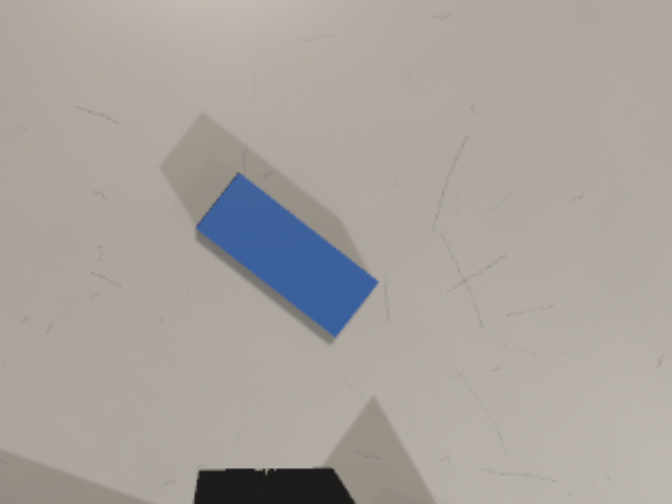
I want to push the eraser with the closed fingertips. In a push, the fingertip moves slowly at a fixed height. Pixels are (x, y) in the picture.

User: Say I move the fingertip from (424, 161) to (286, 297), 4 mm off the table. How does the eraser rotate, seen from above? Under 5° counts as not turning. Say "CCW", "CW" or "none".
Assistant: CW
